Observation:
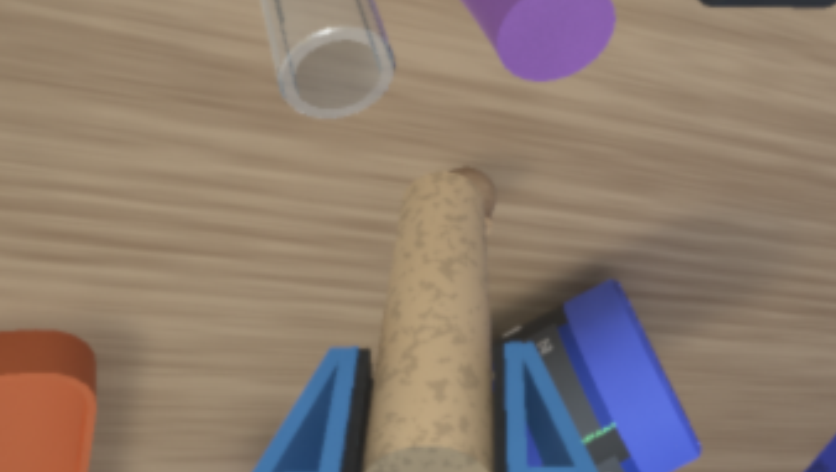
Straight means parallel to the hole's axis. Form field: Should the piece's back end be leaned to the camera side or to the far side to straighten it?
The back end should be leaned 12.4° to the far side.
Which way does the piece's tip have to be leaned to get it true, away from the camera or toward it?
Toward
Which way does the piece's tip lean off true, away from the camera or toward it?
Away
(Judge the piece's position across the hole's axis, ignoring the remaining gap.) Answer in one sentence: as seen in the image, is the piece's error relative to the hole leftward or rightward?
Its error is rightward.
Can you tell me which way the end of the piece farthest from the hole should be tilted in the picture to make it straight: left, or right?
Right
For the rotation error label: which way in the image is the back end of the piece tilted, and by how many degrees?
Left, 14.4°
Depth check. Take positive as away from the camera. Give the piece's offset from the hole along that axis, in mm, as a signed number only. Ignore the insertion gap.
+4.7
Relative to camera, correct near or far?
Near
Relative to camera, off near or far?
Far
